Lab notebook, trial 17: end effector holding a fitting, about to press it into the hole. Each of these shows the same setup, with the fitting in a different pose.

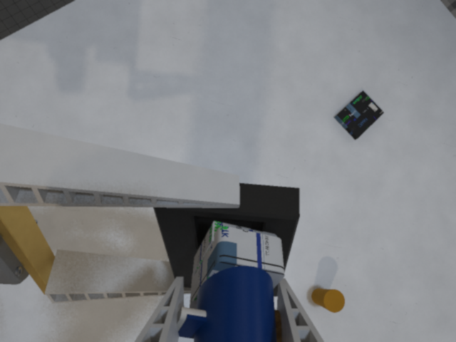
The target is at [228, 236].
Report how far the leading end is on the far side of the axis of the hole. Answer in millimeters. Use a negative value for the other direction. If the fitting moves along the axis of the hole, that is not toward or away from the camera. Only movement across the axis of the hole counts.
+0.2
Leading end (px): [234, 244]
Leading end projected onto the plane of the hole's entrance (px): [234, 237]

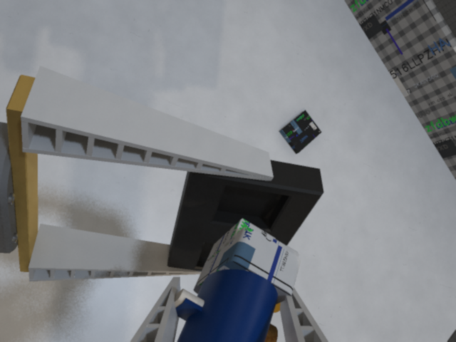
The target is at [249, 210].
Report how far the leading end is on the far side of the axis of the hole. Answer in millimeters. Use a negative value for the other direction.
-1.0
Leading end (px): [255, 246]
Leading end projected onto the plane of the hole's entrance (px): [254, 209]

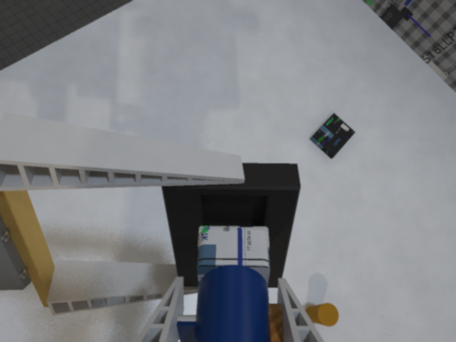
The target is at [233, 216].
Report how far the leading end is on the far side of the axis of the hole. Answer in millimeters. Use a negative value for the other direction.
0.0
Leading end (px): [233, 244]
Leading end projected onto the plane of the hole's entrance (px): [233, 216]

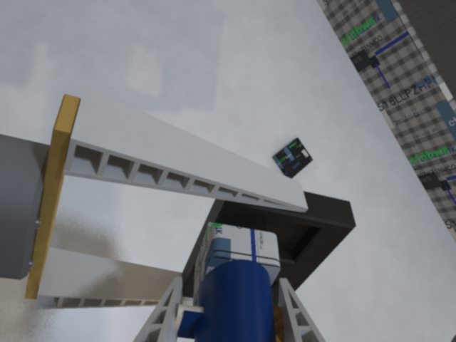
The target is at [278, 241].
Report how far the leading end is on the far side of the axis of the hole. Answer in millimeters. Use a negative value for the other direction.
-5.8
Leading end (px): [232, 247]
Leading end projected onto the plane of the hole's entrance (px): [233, 235]
